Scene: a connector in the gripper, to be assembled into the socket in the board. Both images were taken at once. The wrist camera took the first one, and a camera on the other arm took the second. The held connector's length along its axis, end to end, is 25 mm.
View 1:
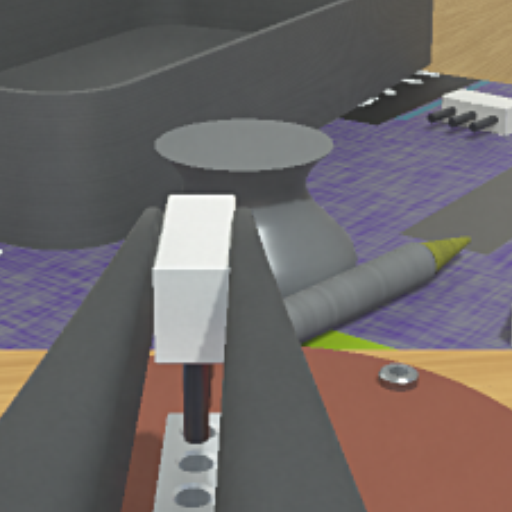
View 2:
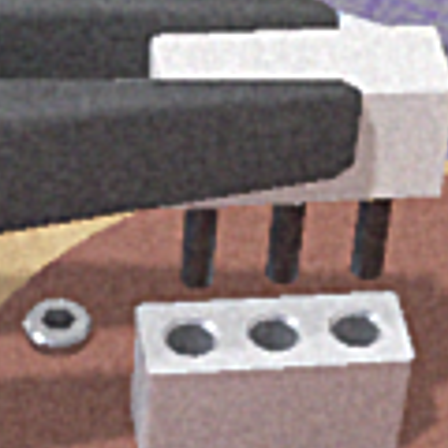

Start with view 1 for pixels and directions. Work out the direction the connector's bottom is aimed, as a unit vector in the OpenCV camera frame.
[0.00, 0.97, 0.25]
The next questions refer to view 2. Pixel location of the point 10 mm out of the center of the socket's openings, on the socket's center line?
(283, 254)
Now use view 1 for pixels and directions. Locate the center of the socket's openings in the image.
(196, 460)
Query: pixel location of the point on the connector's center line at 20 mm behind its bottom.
(197, 262)
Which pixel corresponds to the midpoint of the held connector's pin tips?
(199, 405)
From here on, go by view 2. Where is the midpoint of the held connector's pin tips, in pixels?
(281, 273)
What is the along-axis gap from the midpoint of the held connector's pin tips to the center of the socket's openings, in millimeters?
8.1 mm
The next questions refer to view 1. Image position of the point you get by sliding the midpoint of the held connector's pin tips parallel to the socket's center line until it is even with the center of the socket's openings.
(200, 461)
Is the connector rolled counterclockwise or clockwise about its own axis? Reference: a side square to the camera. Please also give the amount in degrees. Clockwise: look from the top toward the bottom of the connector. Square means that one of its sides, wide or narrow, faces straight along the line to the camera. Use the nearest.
clockwise, 3°
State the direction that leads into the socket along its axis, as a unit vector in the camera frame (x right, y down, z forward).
[0.00, 0.97, 0.24]
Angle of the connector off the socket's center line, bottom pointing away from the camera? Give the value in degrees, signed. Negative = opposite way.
0
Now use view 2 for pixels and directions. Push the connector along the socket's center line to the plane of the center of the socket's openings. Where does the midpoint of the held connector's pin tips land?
(274, 336)
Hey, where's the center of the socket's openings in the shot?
(274, 332)
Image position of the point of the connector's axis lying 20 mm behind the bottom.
(299, 104)
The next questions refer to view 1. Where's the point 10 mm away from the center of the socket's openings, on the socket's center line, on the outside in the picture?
(195, 392)
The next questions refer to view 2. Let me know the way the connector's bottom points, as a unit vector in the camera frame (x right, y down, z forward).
[-0.07, 0.71, 0.70]
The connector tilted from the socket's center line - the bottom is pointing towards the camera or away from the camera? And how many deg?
0°
